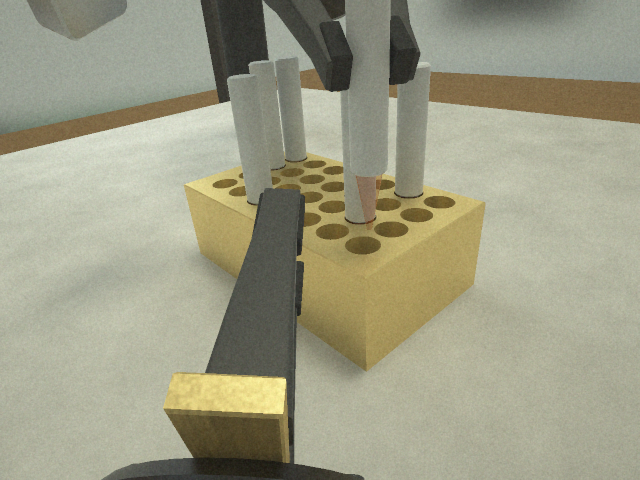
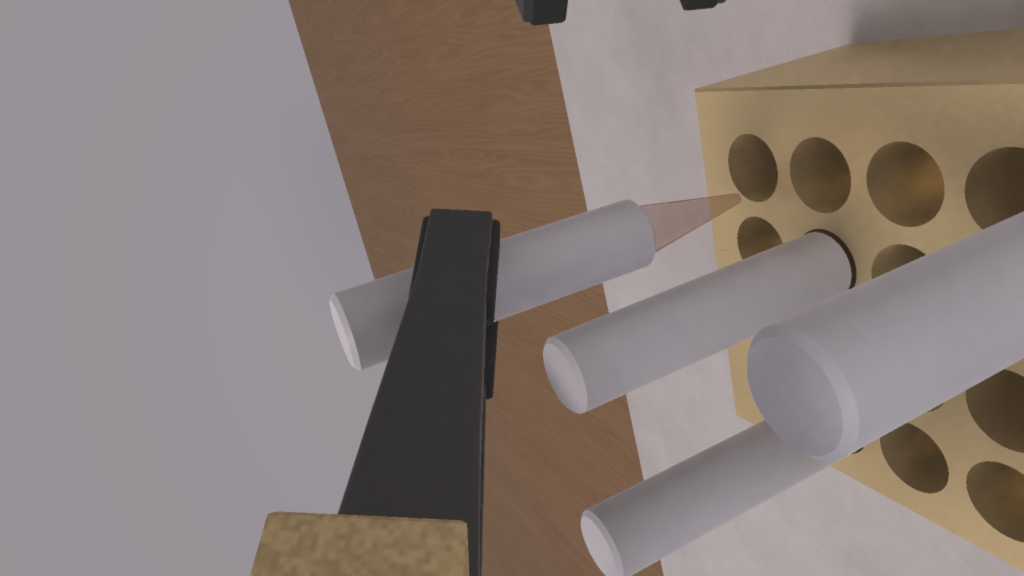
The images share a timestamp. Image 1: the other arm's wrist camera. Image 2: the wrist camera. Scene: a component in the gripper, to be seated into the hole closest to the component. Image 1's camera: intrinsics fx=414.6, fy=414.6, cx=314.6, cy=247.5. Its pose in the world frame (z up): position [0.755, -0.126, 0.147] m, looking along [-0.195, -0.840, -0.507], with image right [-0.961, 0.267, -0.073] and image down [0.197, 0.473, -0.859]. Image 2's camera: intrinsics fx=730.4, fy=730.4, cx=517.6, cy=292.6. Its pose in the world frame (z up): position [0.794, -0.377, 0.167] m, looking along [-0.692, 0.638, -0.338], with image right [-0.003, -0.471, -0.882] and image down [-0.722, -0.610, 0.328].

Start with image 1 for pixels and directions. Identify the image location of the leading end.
[369, 228]
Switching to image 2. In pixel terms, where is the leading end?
[738, 198]
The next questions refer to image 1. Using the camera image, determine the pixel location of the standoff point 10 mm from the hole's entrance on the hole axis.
[362, 225]
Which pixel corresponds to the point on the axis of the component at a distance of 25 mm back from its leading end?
[368, 176]
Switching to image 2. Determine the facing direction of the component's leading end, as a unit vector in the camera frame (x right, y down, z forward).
[0.89, -0.31, 0.33]
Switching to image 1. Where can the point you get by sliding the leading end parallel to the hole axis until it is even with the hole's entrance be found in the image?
[369, 239]
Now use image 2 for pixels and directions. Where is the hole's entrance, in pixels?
[752, 168]
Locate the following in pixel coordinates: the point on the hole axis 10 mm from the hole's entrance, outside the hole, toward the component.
[717, 180]
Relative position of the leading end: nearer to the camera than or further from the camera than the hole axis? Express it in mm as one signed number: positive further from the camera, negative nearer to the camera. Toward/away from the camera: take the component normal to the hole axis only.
0.9
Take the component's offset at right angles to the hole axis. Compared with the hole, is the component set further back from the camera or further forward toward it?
Further back
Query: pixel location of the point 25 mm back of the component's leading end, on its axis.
[647, 229]
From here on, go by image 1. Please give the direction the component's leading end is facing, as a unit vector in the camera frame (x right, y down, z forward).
[0.07, 0.85, 0.52]
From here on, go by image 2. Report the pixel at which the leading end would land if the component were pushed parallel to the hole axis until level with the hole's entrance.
[757, 191]
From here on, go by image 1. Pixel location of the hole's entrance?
[362, 245]
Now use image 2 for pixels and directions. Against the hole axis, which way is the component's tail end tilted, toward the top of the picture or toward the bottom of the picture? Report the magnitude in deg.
1 degree up
